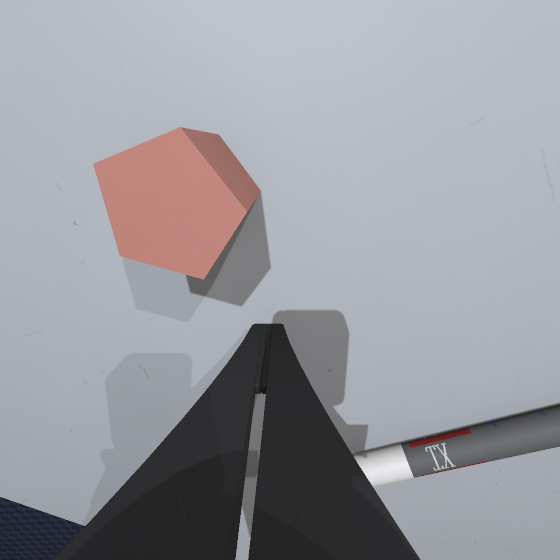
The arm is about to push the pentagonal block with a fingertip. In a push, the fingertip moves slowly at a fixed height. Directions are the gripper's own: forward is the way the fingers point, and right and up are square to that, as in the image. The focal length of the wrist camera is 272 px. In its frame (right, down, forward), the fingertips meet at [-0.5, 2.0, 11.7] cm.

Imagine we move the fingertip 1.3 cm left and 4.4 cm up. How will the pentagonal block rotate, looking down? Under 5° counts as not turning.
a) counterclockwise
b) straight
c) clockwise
b

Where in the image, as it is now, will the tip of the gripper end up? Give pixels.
[226, 226]

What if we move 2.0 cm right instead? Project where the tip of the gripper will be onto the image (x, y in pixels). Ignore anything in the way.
[315, 326]

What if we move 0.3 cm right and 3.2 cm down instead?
[278, 381]

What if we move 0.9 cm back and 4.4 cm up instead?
[259, 233]
